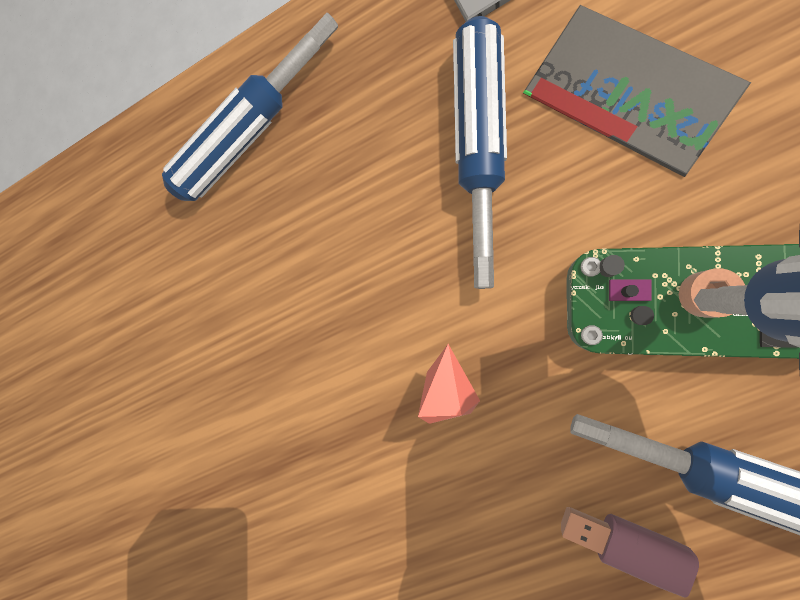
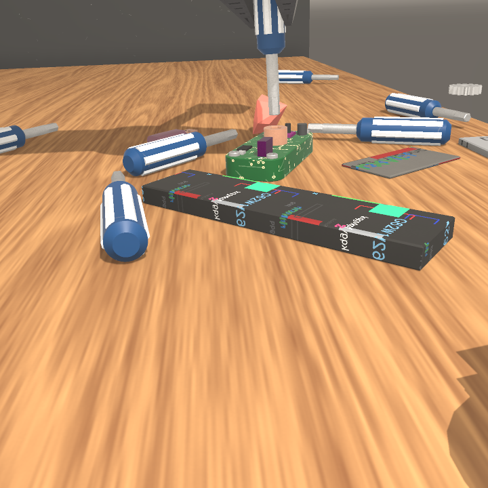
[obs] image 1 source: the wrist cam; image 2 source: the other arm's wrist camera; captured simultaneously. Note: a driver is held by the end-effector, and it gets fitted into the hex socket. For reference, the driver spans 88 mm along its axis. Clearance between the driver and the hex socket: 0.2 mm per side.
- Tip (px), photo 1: (706, 300)
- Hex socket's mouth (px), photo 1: (718, 292)
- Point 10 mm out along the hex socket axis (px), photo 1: (737, 290)
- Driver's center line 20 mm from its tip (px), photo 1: (748, 300)
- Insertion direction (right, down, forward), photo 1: [0.23, 0.04, 0.97]
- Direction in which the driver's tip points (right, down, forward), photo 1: [0.24, 0.00, 0.97]
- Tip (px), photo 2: (274, 114)
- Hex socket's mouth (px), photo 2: (275, 127)
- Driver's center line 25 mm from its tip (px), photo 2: (272, 67)
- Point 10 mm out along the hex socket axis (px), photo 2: (275, 109)
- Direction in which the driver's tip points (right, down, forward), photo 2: [0.07, 0.92, 0.38]
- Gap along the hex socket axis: 6 mm
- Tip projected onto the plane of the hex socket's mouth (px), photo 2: (274, 125)
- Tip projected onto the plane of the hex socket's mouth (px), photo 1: (696, 300)

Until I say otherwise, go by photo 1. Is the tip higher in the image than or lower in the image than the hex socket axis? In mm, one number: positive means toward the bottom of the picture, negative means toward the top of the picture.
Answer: 2

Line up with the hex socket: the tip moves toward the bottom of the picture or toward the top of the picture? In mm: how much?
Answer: 2 mm up

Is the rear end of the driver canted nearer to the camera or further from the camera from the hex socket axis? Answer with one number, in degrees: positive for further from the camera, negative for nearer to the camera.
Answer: -1

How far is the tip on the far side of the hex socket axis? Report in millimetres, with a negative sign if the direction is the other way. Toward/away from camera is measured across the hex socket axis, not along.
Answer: -5

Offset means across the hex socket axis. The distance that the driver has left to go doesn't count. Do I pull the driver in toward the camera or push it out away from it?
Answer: Push it out away from the camera, 5 mm.

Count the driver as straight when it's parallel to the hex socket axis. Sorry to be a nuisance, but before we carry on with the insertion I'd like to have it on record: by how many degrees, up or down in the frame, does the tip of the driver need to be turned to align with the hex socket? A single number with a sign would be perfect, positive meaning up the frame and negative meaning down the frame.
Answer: -2°

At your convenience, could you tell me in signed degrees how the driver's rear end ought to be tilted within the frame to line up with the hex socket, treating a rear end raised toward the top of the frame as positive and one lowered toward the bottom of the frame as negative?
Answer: +2°
